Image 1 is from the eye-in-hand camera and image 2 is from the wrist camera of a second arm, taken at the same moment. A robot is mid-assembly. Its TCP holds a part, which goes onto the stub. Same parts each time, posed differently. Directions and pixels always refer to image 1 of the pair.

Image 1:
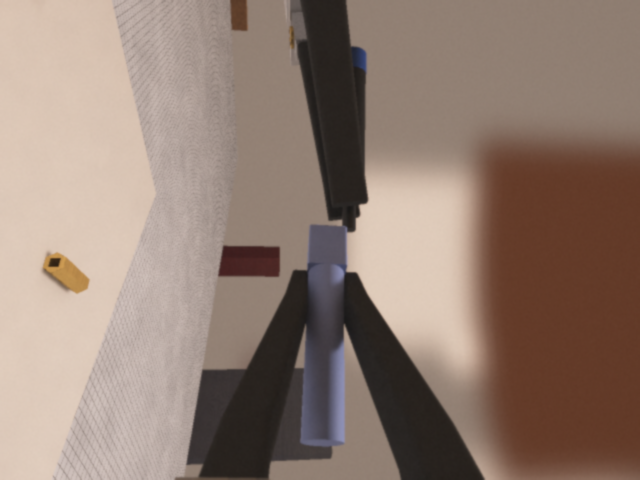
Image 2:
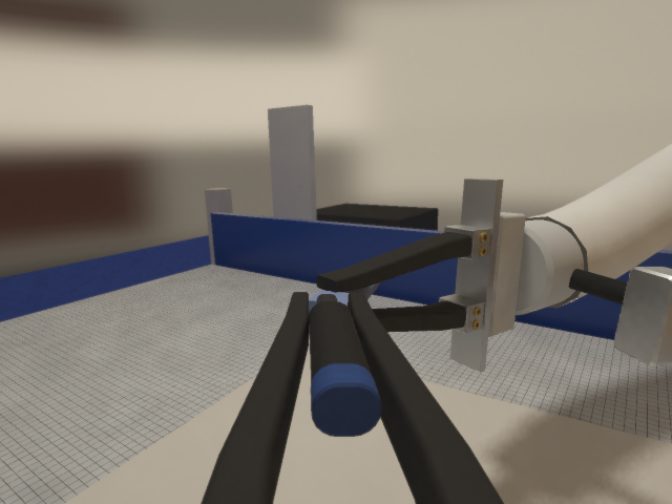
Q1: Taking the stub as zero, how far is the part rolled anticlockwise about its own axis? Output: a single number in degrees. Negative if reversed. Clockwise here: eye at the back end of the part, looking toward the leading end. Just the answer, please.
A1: 0
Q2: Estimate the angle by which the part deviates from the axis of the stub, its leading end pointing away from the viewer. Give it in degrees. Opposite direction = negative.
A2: 20
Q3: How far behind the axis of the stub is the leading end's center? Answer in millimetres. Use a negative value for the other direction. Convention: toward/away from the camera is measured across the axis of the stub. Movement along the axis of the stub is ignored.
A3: -0.8
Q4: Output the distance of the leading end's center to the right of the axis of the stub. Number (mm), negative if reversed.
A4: -9.2
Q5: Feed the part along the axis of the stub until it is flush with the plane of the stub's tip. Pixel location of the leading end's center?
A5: x=327, y=229

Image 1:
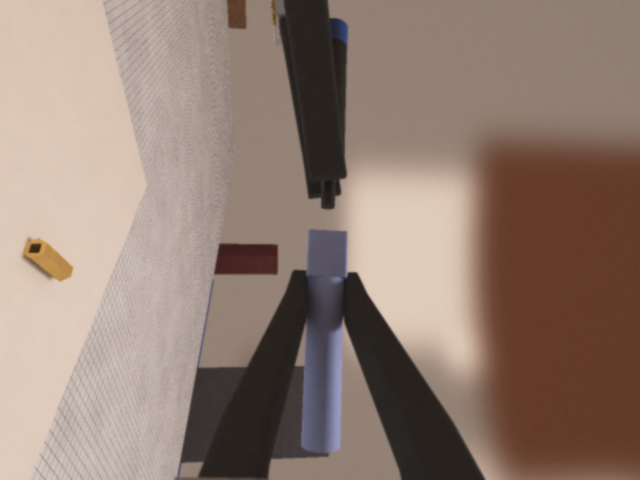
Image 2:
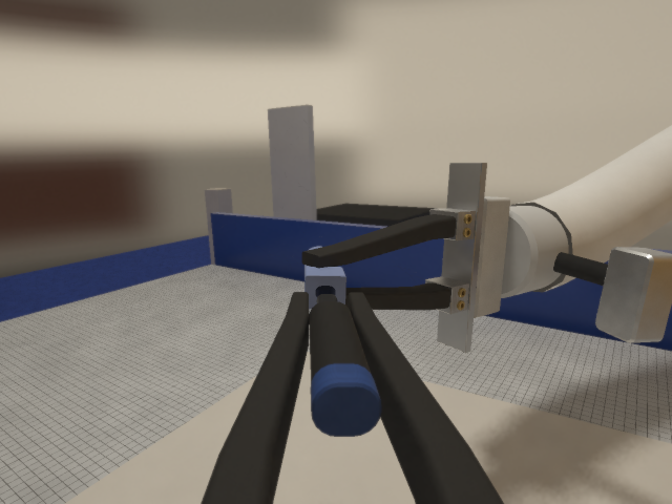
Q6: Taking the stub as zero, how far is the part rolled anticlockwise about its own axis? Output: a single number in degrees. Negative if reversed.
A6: 0
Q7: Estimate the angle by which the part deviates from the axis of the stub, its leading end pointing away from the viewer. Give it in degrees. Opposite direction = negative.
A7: 0
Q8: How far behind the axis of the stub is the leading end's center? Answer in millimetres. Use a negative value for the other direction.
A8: 0.0
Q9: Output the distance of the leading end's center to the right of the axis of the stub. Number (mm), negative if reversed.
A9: 0.0
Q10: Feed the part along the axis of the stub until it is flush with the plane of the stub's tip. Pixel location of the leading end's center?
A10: x=327, y=206
